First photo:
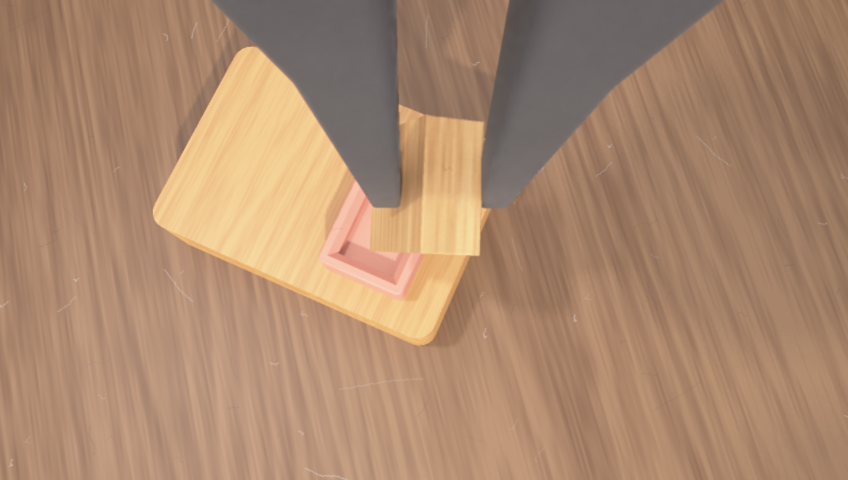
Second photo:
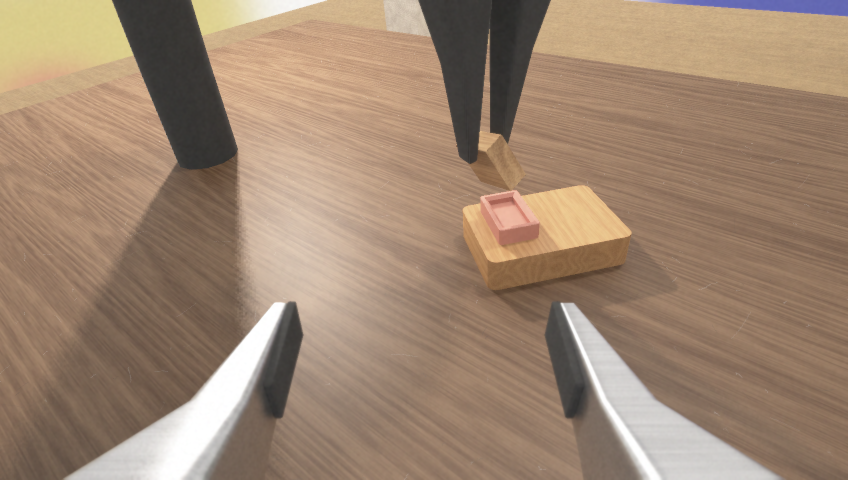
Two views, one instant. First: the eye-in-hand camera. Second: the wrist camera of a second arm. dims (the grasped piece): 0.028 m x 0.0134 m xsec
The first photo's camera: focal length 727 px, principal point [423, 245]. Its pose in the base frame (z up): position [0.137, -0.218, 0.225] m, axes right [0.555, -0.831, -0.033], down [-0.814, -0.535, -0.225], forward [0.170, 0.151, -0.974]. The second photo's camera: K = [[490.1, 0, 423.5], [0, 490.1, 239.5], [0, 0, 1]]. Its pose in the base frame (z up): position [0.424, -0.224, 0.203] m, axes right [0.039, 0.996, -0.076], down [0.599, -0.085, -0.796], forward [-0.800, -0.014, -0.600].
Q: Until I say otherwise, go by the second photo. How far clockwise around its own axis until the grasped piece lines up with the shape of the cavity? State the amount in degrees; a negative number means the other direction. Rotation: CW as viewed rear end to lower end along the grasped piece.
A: 24
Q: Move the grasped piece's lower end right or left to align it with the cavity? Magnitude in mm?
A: Right, 4.1 mm
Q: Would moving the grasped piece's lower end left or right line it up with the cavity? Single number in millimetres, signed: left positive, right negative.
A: -4.1
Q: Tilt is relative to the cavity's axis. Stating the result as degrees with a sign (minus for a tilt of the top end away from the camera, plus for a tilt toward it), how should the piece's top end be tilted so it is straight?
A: -10°
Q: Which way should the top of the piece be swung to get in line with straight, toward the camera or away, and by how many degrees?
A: Away from the camera, 10°
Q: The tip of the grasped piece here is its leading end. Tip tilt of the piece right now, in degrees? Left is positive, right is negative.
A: -27°
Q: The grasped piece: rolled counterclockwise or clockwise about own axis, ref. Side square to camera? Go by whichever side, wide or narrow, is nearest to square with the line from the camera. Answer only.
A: Counterclockwise
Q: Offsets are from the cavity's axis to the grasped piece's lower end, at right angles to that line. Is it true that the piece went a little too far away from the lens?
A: No
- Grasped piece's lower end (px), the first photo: [397, 194]
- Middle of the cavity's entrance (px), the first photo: [388, 212]
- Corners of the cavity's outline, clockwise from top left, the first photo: [384, 152], [439, 174], [392, 275], [336, 251]
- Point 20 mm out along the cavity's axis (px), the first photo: [382, 190]
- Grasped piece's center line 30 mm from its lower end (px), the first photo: [451, 186]
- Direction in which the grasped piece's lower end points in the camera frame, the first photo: [-0.41, -0.01, 0.91]
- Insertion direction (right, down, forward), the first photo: [0.03, 0.23, 0.97]
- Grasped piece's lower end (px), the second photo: [502, 178]
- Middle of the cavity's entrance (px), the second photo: [508, 208]
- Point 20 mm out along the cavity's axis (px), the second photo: [509, 180]
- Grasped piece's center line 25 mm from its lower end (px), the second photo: [482, 147]
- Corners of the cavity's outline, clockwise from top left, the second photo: [488, 198], [512, 193], [531, 220], [504, 225]
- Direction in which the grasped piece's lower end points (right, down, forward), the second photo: [0.54, 0.62, 0.57]
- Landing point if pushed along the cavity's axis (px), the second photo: [502, 210]
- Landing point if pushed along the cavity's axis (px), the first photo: [403, 218]
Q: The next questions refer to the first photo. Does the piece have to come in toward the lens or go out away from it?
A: out
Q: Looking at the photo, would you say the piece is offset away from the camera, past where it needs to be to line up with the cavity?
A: No
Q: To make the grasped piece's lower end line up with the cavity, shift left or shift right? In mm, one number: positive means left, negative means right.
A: 3.4
